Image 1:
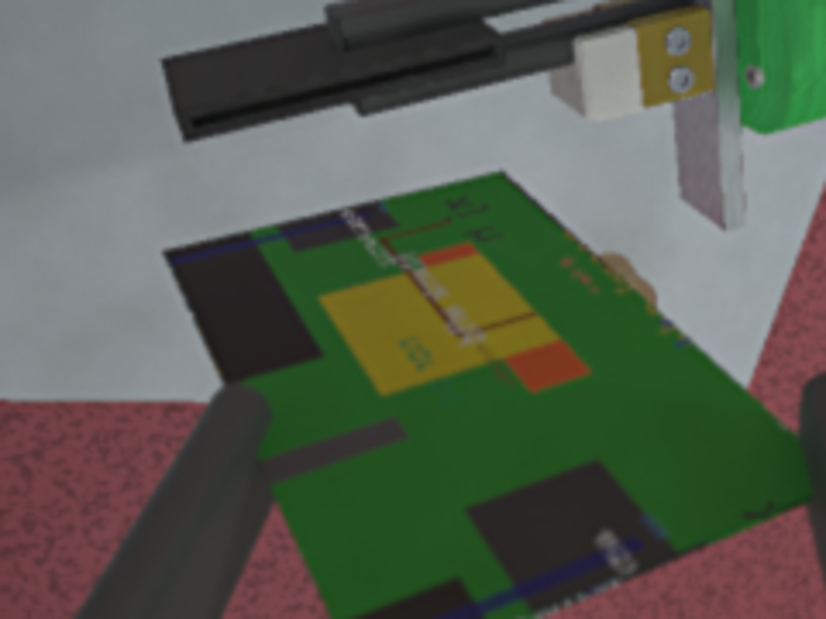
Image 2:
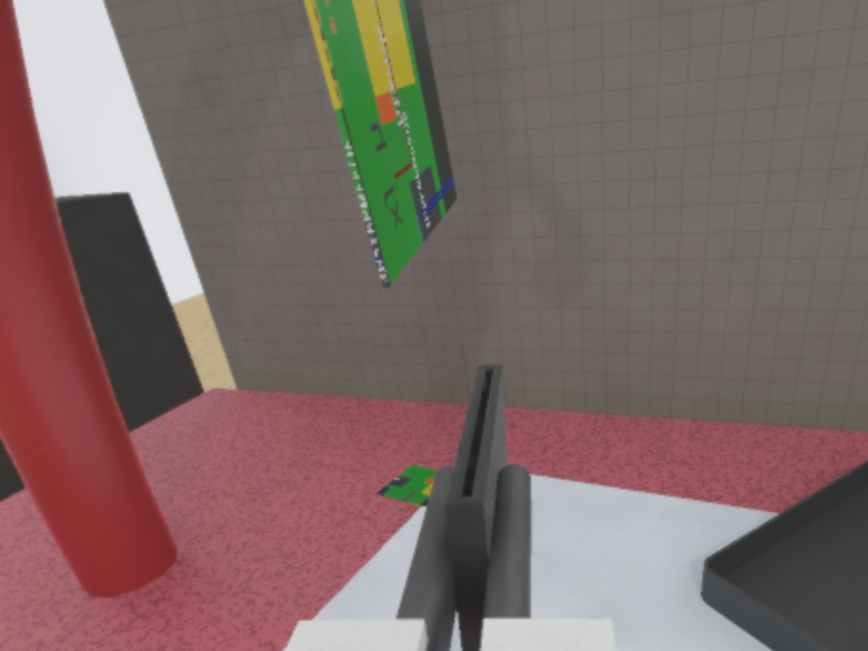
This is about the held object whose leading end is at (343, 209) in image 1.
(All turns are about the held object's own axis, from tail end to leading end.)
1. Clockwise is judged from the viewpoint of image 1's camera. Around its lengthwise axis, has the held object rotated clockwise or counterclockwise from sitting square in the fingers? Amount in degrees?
clockwise, 3°
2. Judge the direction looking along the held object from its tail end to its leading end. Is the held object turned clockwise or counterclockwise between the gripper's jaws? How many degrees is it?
clockwise, 3°
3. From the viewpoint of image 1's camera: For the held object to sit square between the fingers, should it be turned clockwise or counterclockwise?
counterclockwise
